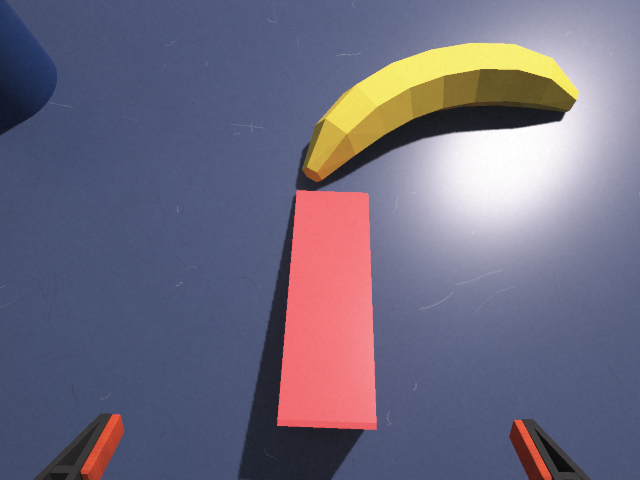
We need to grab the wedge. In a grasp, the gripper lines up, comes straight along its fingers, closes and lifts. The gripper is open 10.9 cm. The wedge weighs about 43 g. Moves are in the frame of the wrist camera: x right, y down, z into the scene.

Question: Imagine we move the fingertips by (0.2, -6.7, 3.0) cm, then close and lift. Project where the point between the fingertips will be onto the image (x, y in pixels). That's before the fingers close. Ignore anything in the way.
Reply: (323, 197)

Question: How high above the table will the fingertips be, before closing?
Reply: 4.5 cm

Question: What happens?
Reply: The fingers miss it, and close on air.

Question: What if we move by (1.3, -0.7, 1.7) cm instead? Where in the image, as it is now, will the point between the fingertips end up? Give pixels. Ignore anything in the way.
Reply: (357, 378)

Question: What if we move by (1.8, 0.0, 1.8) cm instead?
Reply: (371, 401)
